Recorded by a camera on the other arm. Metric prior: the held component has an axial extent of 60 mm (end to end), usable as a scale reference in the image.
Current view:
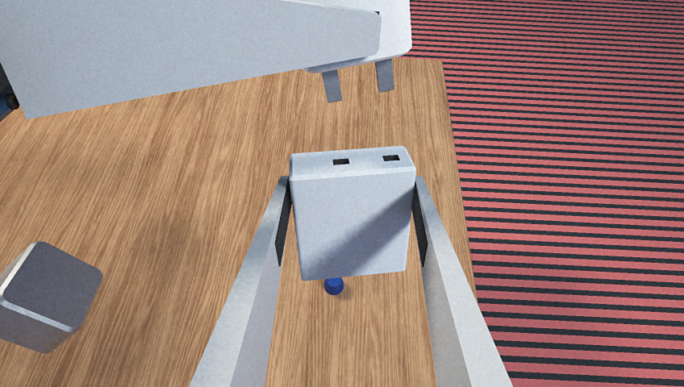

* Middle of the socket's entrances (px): (366, 159)
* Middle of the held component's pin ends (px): (360, 95)
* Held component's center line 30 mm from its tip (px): (349, 20)
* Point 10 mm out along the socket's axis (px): (366, 139)
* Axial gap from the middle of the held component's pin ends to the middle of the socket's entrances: 25.1 mm
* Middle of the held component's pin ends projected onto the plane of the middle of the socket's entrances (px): (360, 147)
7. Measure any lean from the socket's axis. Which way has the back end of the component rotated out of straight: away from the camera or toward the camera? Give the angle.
Toward the camera, 2°
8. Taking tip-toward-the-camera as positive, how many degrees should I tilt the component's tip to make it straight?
2 degrees
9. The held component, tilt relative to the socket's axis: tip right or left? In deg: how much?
Right, 8°
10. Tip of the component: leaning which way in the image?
Right
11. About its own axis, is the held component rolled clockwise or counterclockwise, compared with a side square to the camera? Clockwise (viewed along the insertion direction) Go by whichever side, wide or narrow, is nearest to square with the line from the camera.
Counterclockwise
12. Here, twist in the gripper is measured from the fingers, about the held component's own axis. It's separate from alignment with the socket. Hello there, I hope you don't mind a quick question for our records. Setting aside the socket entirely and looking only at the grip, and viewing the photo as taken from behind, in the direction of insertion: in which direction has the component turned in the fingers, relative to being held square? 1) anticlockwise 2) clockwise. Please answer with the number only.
2
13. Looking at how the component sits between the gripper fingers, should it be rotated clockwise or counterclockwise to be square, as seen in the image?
Counterclockwise
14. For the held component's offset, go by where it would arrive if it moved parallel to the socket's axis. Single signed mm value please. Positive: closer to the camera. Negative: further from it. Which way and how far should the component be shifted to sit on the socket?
10.7
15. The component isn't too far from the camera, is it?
Yes, it is.
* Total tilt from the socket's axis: 9°
